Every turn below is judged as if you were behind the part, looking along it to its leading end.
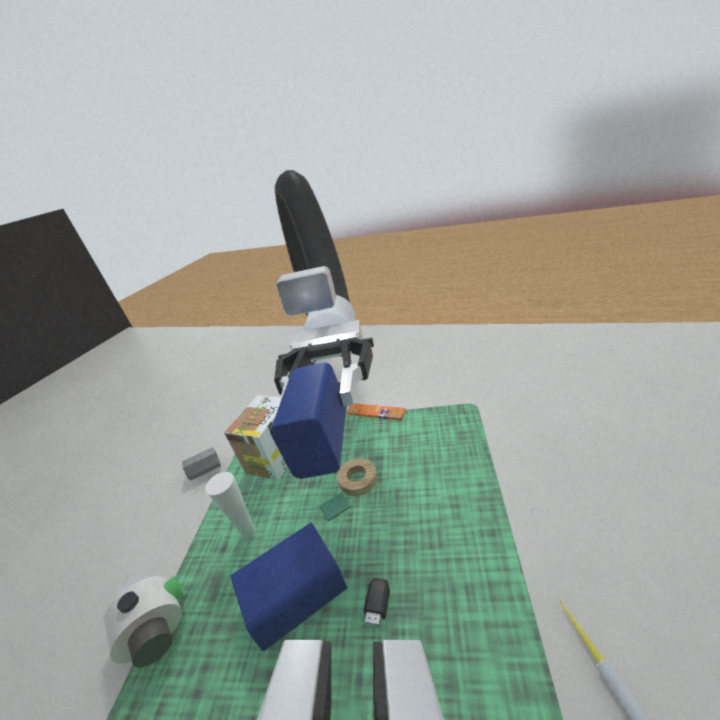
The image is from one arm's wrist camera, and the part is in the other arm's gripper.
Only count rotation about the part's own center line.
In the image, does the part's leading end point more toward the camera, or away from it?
toward

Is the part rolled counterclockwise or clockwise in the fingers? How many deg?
4.7 deg clockwise

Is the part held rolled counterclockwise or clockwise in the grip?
clockwise
